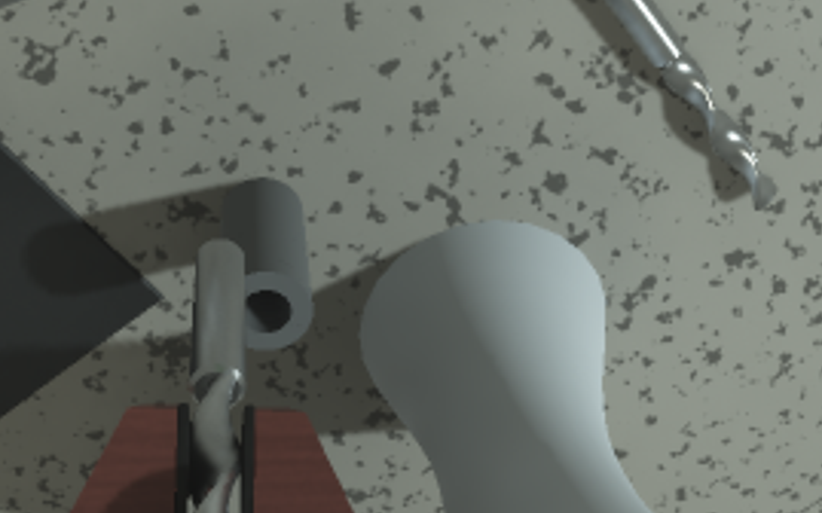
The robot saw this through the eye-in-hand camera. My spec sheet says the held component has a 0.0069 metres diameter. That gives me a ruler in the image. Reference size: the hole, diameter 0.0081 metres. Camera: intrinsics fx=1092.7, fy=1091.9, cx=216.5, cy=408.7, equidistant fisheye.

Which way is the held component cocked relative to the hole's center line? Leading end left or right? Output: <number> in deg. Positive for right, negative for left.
0.0
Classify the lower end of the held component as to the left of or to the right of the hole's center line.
Left
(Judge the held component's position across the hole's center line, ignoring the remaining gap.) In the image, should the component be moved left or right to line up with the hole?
Right
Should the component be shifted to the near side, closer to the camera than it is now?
No
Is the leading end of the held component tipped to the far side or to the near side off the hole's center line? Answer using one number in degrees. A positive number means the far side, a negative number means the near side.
0.0
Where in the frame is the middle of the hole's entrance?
[265, 311]
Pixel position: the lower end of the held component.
[220, 257]
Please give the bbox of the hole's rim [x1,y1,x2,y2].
[239, 290, 291, 332]
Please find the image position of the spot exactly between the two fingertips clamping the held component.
[216, 417]
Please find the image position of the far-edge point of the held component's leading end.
[220, 274]
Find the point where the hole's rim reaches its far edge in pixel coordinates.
[265, 333]
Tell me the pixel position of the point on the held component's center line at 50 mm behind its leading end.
[213, 509]
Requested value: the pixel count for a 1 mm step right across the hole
6.5
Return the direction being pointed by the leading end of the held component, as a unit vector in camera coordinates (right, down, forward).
[0.02, -0.63, 0.77]
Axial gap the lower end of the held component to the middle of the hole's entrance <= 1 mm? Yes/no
No
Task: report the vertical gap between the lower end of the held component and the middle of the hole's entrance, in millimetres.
9.1 mm
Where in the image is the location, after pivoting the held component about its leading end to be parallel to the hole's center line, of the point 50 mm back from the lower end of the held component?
[213, 509]
